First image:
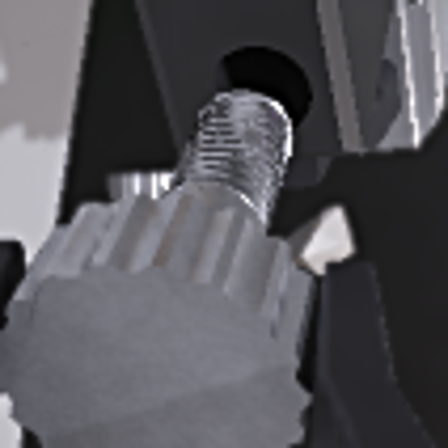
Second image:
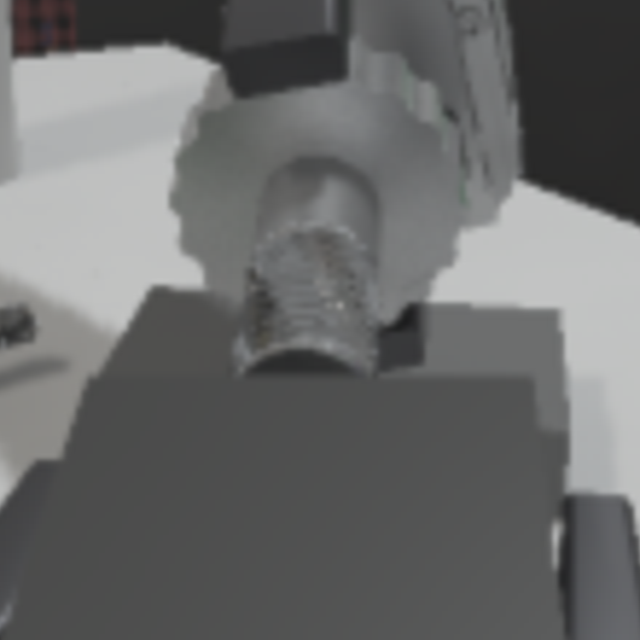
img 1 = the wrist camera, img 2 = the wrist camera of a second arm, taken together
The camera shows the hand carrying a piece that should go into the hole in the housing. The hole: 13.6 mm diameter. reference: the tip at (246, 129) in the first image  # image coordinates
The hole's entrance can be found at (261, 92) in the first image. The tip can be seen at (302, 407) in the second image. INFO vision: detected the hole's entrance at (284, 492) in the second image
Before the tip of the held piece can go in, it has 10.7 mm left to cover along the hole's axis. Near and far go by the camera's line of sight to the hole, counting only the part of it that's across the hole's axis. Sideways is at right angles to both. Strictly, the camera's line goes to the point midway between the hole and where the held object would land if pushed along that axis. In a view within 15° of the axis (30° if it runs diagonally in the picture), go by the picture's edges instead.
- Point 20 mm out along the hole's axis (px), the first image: (229, 175)
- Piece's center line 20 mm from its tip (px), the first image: (211, 225)
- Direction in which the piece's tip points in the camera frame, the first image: [0.07, -0.56, 0.83]
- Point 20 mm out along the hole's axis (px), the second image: (301, 348)
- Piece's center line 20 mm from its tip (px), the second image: (314, 282)
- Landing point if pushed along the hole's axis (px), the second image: (293, 488)
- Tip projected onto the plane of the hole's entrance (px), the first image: (262, 87)
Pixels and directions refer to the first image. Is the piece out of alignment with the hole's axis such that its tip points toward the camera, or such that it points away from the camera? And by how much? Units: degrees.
0°
